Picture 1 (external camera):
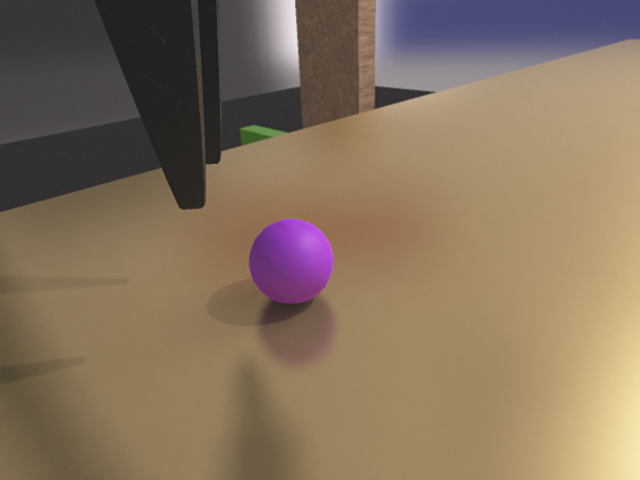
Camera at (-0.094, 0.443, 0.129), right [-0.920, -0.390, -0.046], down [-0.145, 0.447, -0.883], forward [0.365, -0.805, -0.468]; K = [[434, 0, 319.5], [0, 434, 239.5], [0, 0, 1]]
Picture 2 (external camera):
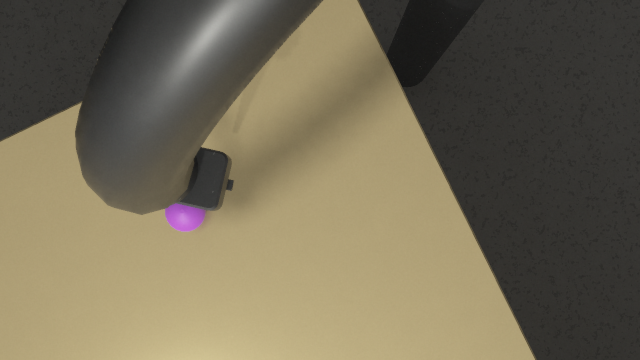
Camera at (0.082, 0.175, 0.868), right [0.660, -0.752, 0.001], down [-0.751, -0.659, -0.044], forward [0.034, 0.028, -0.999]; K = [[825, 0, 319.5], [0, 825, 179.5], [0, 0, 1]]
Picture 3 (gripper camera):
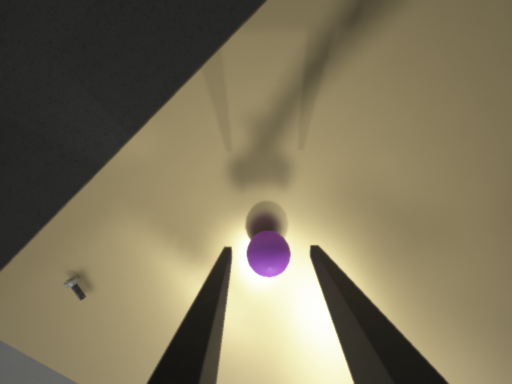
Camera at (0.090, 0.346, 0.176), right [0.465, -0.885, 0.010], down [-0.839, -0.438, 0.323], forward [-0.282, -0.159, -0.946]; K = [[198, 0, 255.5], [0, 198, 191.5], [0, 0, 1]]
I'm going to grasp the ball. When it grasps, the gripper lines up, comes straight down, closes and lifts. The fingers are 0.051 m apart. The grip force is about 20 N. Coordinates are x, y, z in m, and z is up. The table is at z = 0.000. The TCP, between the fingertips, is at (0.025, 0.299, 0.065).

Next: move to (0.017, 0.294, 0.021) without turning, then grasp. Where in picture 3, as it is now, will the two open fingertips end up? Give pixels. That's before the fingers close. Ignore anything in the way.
(238, 230) and (296, 229)

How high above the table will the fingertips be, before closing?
0.021 m

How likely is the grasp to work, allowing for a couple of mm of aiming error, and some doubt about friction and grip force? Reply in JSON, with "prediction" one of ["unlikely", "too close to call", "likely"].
{"prediction": "unlikely"}

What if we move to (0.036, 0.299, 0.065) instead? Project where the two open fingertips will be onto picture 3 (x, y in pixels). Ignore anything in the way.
(239, 238) and (318, 237)

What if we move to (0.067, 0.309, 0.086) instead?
(245, 204) and (349, 202)

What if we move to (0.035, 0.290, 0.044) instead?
(251, 229) and (319, 227)

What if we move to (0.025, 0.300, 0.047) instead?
(234, 236) and (302, 235)

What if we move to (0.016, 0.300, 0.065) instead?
(225, 261) and (301, 260)

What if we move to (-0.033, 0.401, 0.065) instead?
(54, 257) and (132, 256)

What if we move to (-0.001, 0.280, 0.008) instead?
(244, 244) and (296, 243)
